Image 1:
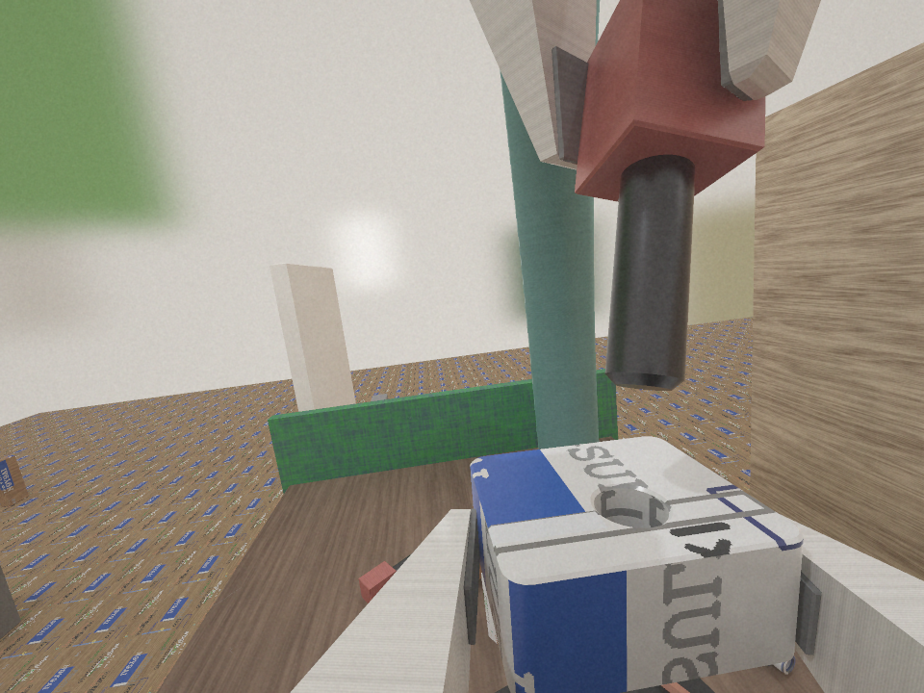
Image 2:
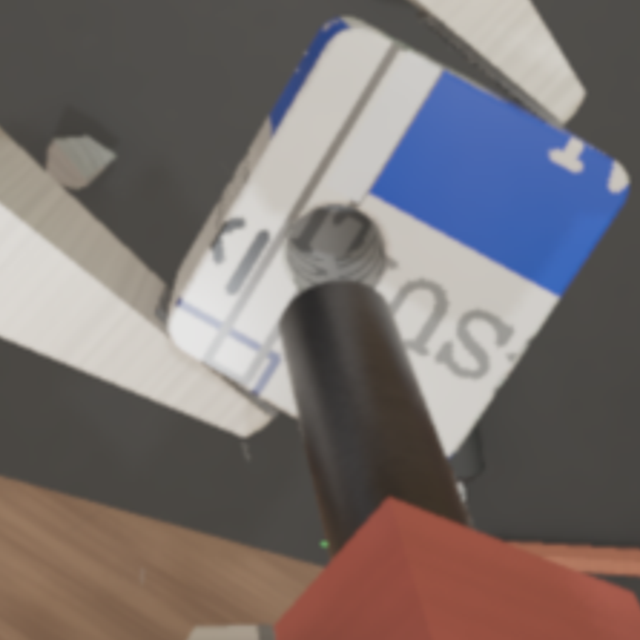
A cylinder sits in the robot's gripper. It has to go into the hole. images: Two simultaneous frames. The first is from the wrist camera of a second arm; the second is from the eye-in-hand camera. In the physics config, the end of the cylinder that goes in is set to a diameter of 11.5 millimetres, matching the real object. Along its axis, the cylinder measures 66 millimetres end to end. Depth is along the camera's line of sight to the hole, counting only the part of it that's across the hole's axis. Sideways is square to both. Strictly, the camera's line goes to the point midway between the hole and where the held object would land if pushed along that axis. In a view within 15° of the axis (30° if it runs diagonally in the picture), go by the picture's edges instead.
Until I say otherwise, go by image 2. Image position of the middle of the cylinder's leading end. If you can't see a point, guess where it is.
[332, 315]

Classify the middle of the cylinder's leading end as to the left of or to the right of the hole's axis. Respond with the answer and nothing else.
left

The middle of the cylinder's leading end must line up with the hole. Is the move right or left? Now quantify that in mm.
right, 2 mm

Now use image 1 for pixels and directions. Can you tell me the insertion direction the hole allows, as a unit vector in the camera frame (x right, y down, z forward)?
[0.08, 0.98, 0.17]

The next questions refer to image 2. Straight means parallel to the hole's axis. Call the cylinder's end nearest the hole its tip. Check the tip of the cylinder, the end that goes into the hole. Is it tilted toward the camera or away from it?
Toward the camera

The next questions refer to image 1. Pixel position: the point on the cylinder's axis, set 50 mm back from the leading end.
[660, 104]

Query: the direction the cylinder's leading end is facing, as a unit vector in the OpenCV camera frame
[-0.13, 0.98, -0.14]

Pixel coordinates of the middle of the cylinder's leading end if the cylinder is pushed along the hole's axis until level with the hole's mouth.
[642, 506]

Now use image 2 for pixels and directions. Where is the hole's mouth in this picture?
[335, 252]

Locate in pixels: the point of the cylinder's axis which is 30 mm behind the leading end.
[404, 555]

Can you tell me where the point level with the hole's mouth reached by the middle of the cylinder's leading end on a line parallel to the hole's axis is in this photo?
[321, 259]

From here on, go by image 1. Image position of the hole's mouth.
[630, 503]

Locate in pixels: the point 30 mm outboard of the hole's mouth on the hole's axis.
[629, 329]

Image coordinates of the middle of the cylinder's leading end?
[642, 387]

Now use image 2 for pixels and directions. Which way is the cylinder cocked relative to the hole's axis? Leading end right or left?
left

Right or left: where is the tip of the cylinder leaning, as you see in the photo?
left
